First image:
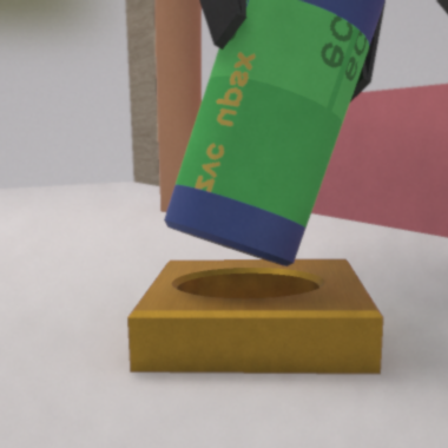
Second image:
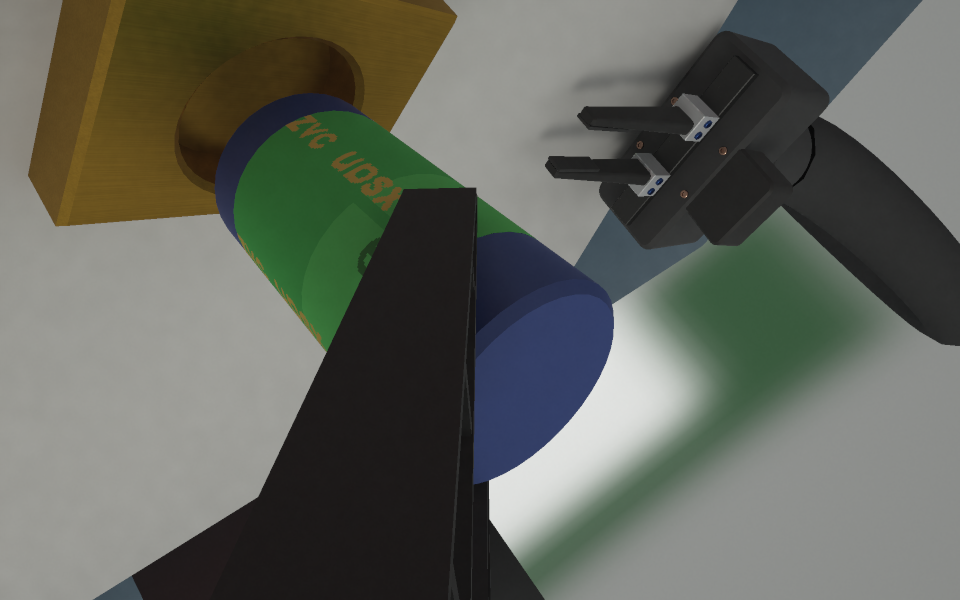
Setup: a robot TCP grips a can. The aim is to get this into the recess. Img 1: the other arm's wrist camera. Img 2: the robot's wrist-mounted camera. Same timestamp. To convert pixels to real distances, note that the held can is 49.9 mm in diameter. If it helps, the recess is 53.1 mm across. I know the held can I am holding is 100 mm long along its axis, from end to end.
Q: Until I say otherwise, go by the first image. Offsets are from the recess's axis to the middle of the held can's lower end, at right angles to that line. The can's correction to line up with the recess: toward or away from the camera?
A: Away

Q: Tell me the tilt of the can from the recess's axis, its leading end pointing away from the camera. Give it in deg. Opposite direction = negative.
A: -10

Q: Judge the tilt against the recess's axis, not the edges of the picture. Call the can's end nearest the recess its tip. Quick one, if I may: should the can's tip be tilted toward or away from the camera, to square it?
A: Away

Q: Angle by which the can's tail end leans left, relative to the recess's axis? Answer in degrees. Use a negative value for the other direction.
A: -19

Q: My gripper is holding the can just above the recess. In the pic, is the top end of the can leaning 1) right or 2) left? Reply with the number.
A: 1

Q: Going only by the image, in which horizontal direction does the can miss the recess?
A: Leftward

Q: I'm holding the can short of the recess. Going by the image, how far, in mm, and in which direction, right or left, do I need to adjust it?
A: 7.5 mm, right
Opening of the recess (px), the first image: x=247, y=281
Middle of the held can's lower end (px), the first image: x=227, y=246
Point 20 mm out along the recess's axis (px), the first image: x=247, y=227
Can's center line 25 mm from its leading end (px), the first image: x=249, y=180
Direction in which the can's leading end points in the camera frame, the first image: [-0.31, 0.94, 0.13]
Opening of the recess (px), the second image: x=277, y=124
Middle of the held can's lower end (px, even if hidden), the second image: x=301, y=176
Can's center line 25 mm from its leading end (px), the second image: x=343, y=216
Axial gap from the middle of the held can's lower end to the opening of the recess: 13.6 mm
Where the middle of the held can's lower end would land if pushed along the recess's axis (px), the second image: x=277, y=144
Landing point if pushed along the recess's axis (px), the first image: x=227, y=283
